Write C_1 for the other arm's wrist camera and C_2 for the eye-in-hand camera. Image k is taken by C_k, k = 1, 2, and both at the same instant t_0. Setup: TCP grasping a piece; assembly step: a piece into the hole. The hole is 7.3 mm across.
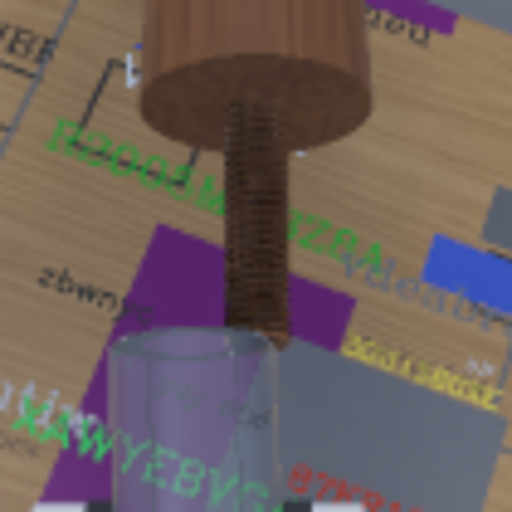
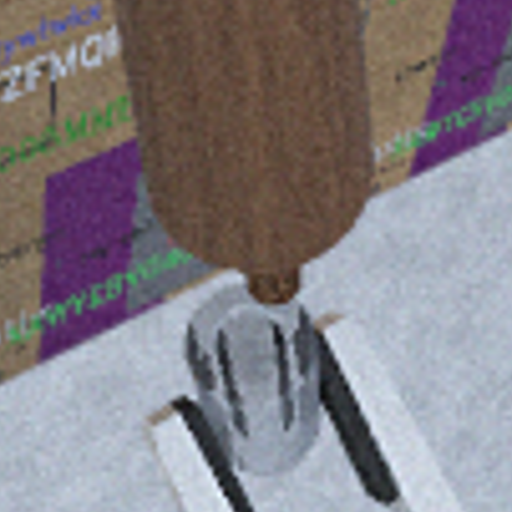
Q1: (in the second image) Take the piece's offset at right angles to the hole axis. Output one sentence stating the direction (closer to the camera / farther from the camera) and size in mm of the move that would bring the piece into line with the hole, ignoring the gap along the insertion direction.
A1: Move it 6.0 mm closer to the camera.

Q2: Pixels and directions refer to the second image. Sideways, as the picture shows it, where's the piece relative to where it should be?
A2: Too far right

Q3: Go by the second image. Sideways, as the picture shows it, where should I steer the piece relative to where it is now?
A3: Further left

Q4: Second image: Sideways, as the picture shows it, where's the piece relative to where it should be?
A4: Too far right

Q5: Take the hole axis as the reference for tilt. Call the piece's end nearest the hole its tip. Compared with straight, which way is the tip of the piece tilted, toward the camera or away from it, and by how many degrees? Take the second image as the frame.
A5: Toward the camera, 4°
